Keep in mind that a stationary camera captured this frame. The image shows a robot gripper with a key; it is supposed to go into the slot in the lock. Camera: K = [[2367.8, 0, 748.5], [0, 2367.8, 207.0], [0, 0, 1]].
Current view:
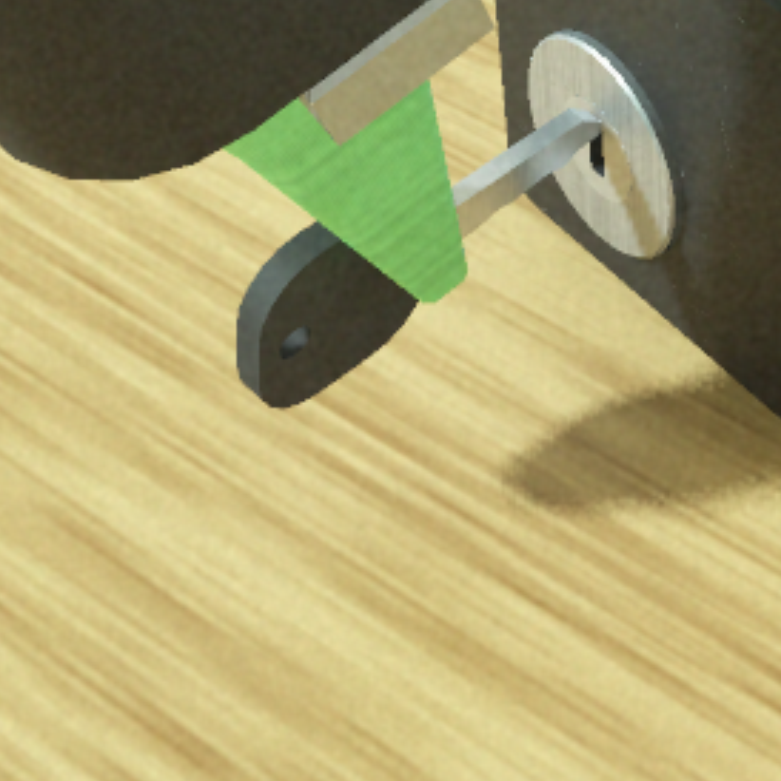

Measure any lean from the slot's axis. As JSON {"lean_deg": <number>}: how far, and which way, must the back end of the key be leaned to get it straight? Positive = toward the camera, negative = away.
{"lean_deg": -6}

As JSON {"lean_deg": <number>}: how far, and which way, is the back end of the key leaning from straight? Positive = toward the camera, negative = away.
{"lean_deg": 6}

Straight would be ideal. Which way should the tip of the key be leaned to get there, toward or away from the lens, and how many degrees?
Toward the lens, 6°

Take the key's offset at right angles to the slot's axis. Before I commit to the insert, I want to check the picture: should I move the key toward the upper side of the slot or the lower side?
Move it toward the lower side in the picture.

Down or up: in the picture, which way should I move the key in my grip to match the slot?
down

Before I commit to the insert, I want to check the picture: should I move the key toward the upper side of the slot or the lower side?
Move it toward the lower side in the picture.

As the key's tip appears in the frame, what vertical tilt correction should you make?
Tip tilted down

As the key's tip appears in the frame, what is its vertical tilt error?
Tip tilted up

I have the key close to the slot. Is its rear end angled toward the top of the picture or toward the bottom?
Bottom

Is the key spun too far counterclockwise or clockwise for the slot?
Clockwise

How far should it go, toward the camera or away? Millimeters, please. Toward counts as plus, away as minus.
-2.8 mm

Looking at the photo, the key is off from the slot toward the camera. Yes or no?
Yes
